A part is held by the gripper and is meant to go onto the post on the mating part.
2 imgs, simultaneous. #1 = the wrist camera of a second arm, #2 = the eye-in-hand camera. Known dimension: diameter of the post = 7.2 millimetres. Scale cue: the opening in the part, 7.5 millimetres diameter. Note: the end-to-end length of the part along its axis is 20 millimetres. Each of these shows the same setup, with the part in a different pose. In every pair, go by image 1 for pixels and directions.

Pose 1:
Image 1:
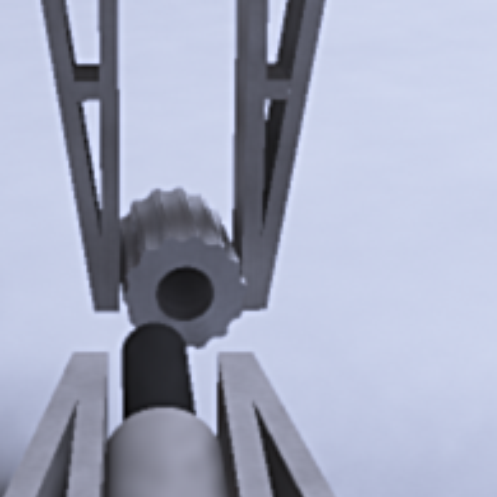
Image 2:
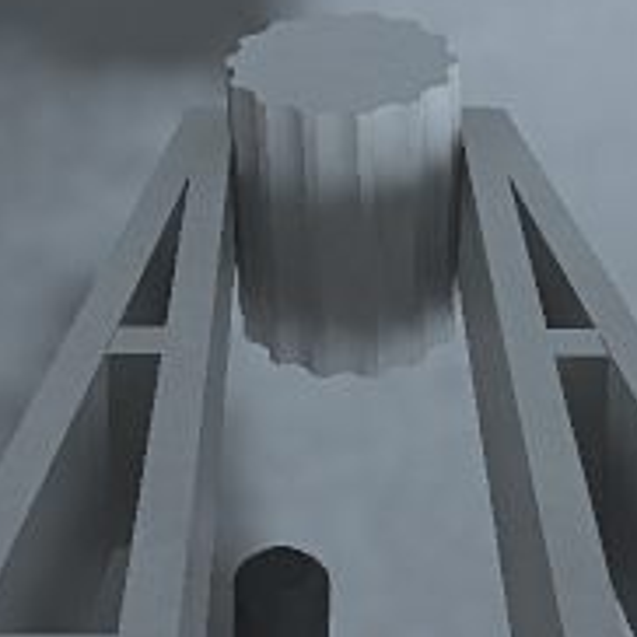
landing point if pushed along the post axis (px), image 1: (196, 367)
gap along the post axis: 20.5 mm

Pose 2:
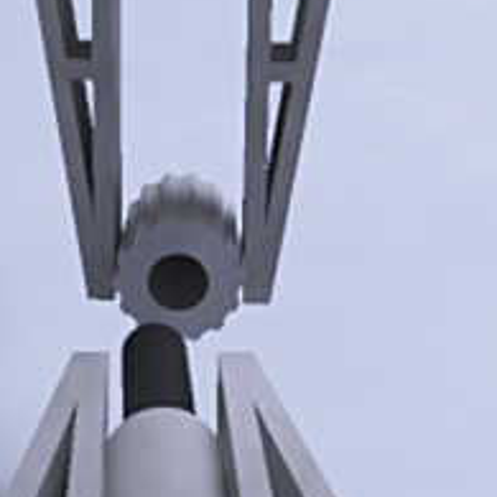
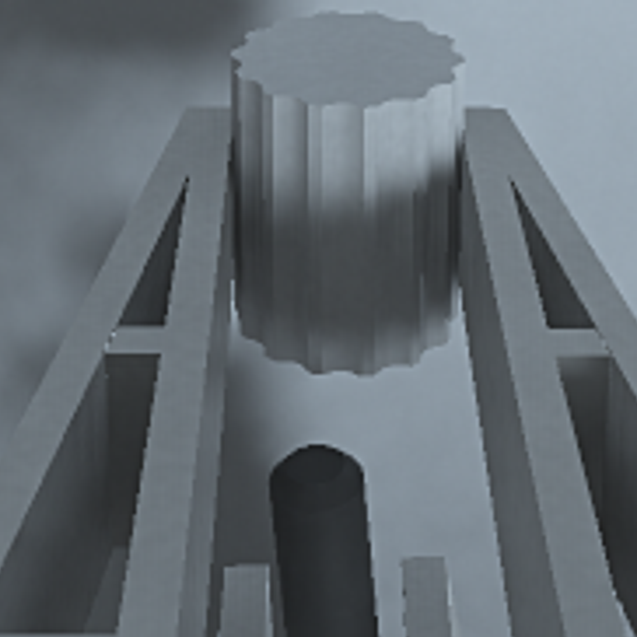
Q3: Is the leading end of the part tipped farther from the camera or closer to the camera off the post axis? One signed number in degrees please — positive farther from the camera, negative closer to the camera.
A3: -1
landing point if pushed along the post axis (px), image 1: (185, 332)
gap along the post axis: 14.0 mm
